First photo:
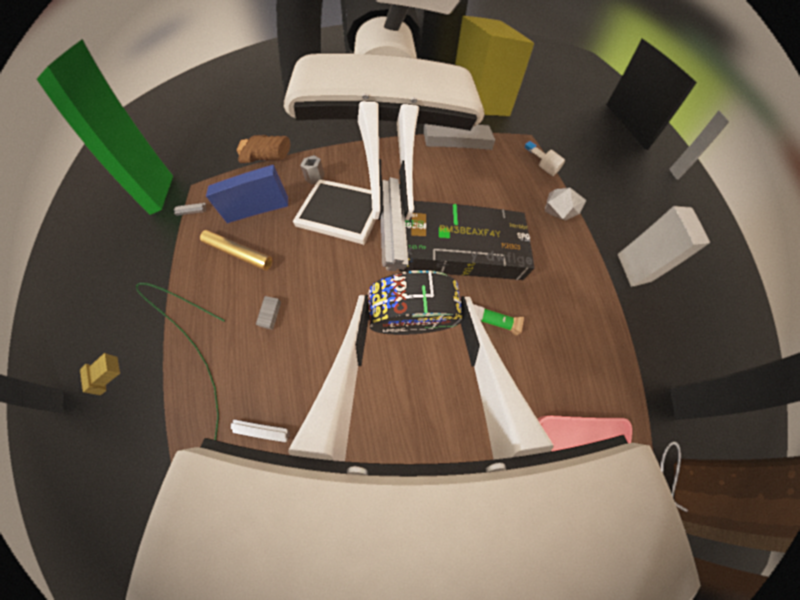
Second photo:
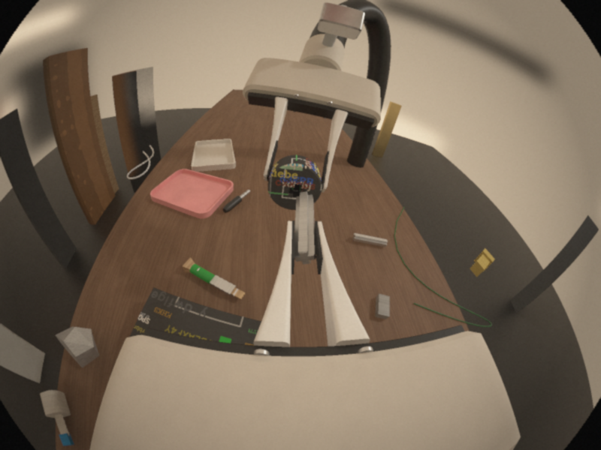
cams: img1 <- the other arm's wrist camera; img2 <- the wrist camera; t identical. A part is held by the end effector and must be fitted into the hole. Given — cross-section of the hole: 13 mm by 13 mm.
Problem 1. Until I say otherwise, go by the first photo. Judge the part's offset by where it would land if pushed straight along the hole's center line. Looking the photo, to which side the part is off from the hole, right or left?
Left
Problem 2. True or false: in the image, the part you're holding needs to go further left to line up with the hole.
False
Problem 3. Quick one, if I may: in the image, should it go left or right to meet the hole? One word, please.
right
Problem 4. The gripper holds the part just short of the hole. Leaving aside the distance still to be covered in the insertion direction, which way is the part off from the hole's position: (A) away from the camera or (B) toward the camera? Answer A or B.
B
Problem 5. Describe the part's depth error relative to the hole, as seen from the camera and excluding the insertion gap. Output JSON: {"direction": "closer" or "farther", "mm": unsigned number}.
{"direction": "closer", "mm": 3.1}
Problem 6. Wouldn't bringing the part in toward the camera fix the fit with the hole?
No
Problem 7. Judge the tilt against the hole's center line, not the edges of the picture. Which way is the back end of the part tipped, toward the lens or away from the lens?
Away from the lens
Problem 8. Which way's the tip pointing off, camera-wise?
Toward the camera.
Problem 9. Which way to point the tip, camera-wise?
Away from the camera.
